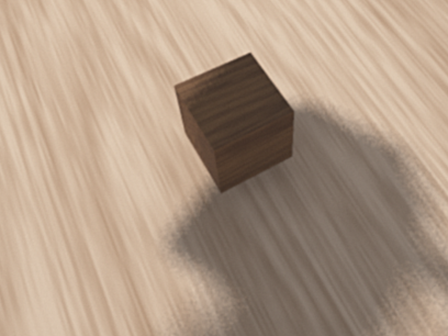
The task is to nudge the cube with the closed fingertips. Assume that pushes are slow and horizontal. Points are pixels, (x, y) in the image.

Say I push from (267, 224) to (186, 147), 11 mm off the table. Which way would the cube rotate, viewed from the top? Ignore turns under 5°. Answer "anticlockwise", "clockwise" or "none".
clockwise
